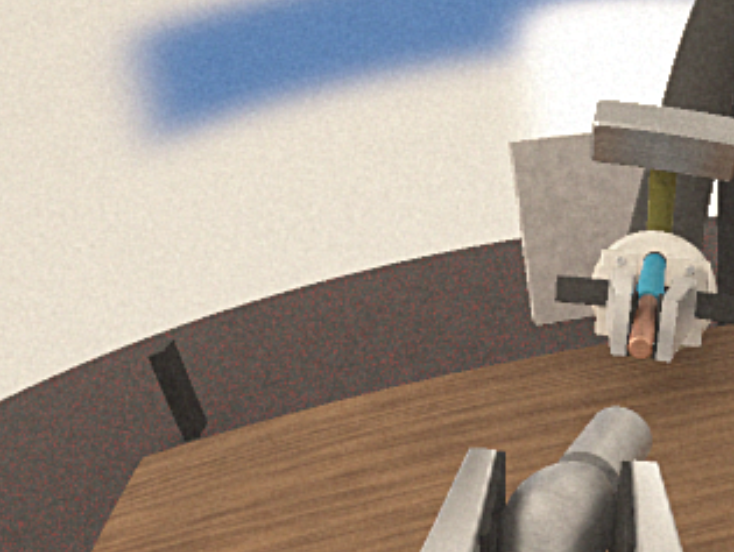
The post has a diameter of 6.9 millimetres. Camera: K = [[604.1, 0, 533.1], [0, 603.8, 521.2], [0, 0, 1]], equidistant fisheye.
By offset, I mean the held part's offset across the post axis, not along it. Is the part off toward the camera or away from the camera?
toward the camera
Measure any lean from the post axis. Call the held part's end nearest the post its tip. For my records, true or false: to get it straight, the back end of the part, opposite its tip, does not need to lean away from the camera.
True
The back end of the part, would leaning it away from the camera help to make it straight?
No
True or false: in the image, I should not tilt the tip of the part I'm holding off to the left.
False
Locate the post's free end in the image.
(639, 348)
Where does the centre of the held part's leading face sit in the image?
(621, 435)
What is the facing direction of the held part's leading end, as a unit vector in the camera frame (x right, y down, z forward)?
[0.44, -0.58, 0.69]
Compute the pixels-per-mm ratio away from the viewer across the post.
3.2
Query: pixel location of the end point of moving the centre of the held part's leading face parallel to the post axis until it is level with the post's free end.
(639, 340)
